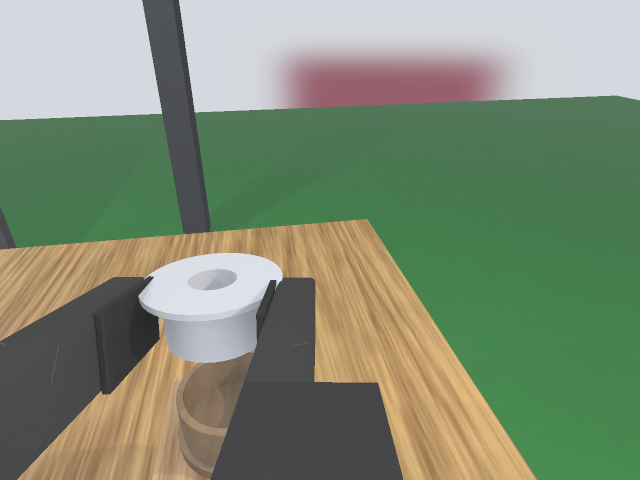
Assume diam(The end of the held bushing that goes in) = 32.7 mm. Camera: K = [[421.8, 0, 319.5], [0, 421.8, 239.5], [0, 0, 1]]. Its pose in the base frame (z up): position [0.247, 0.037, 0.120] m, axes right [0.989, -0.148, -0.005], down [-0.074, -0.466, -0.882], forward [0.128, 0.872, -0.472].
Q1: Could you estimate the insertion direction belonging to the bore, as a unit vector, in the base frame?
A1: [0.00, 0.00, -1.00]
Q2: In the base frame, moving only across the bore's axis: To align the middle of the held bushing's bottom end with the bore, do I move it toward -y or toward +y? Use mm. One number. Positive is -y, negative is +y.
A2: -6
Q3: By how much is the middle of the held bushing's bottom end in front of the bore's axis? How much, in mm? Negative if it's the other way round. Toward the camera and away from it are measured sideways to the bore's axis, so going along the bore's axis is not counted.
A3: 5
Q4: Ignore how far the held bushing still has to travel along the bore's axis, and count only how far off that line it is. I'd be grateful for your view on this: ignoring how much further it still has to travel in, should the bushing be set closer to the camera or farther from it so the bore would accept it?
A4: farther
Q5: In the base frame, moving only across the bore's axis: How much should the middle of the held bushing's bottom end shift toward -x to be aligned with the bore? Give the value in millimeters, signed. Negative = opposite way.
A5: -2
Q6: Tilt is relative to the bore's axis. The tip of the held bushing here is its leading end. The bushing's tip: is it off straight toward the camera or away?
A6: Toward, by 8°.
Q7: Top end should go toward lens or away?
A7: toward
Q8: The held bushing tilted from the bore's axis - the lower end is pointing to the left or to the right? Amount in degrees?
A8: left, 2°
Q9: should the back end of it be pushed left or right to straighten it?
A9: left
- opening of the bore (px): (233, 386)
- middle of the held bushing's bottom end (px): (218, 332)
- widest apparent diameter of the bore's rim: 102 px
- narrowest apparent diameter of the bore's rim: 73 px
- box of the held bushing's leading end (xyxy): [167, 307, 267, 362]
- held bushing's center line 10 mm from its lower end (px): (215, 305)
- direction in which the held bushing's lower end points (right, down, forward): [0.01, 0.94, 0.35]
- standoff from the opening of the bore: 31 mm
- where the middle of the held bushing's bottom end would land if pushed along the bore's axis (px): (228, 398)
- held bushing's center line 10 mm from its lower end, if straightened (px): (215, 308)
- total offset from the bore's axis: 6 mm
